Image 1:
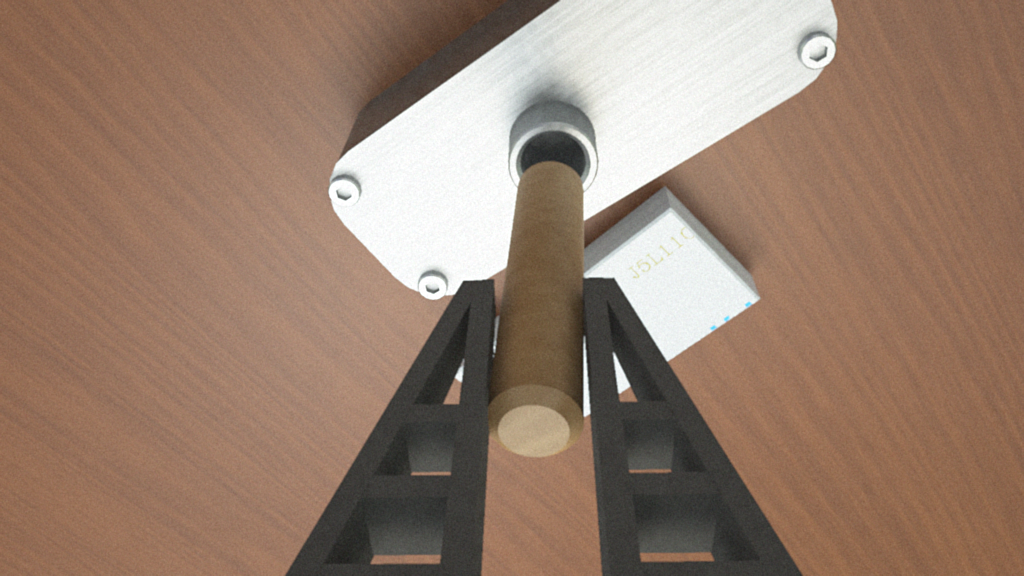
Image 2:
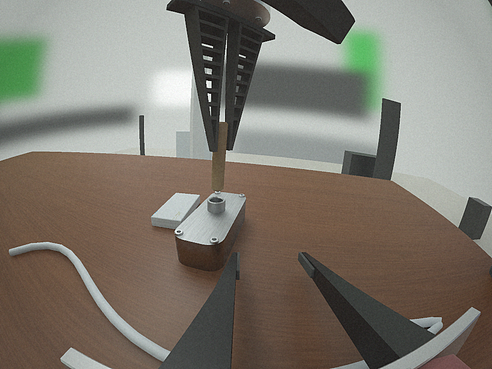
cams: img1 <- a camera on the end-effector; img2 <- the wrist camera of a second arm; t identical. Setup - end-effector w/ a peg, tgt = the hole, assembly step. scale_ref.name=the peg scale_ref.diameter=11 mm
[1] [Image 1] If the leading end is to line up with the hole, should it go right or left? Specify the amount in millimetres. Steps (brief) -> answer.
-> Leading end at [550, 187], hole at [553, 165]
Gap along the axis ≈ 9.0 mm
Pushed straight in, it lands at [549, 163]
Its miss has a component of 3.3 px left
Scale that way ≈ 5.74 px/mm
Offset = 3.3 / 5.74 = 0.6 mm
Final answer: 0.6 mm right
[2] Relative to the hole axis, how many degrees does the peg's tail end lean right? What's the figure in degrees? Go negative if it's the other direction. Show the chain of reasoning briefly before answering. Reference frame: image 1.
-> Leading end at [550, 187]
50 mm back along its center line: [536, 389]
If it were straight, that would be at [557, 389]
The difference has a component of 20.7 px left
At about 8.6 px/mm, that's 20.7 / 8.6 = 2.4 mm
Its tail end leans asin(2.4 / 50) = 3° that way, so its leading end points right
Final answer: -3
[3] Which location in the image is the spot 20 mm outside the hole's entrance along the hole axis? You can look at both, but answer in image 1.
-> [555, 223]
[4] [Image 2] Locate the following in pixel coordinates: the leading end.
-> [217, 189]
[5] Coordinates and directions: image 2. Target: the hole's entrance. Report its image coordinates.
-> [216, 199]
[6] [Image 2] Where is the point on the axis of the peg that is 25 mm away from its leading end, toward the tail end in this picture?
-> [218, 160]
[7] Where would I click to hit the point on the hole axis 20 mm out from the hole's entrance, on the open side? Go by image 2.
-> [216, 177]
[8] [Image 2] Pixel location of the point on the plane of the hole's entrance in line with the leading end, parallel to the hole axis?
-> [217, 199]
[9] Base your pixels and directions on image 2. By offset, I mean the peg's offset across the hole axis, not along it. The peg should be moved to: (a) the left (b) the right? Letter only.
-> a
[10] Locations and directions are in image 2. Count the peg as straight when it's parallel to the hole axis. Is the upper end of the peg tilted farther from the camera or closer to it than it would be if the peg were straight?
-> farther
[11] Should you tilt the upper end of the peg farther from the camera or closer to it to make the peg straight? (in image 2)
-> closer
